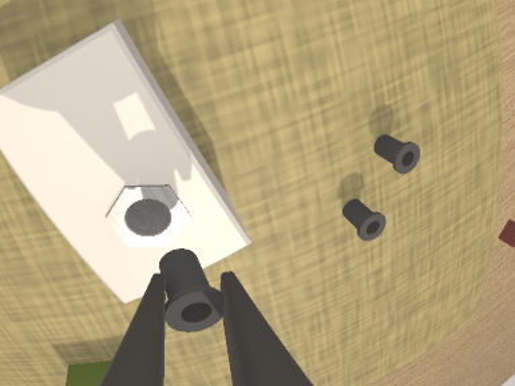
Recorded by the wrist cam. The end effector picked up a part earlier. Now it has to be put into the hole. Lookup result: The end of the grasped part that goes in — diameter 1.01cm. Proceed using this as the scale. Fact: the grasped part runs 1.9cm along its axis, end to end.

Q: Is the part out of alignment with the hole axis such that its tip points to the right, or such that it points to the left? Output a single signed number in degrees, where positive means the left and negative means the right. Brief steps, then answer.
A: Tip at (178,263)
10 mm back along its center line: (187,287)
If it were straight, that would be at (183,287)
The difference has a component of 4.0 px to the right
At about 4.31 px/mm, that's 4.0 / 4.31 = 0.9 mm
Its back end leans asin(0.9 / 10) = 5° that way, so its tip points to the left
So: 5
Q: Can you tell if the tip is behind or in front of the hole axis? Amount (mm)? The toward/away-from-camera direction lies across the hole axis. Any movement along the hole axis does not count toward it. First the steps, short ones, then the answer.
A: Tip at (178,263), hole at (148,218)
Gap along the axis ≈ 16.8 mm
Pushed straight in, it lands at (172,229)
Its miss has a component of 14.1 px away from the viewer
Scale that way ≈ 2.77 px/mm
Offset = 14.1 / 2.77 = 5.1 mm
So: behind, 5.1 mm
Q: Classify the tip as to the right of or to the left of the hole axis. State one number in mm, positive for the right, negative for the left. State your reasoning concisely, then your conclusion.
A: Tip at (178,263), hole at (148,218)
Gap along the axis ≈ 16.8 mm
Pushed straight in, it lands at (172,229)
Its miss has a component of 22.4 px to the right
Scale that way ≈ 3.47 px/mm
Offset = 22.4 / 3.47 = 6.5 mm
So: 6.5
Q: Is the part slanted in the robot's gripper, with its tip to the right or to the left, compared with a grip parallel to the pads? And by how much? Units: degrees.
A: left, 11°
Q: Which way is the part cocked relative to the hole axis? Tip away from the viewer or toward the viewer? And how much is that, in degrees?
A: toward, 1°
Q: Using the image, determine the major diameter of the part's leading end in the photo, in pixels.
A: 40 px
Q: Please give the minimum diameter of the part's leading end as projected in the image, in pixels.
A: 28 px
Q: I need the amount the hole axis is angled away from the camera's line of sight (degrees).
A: 32°
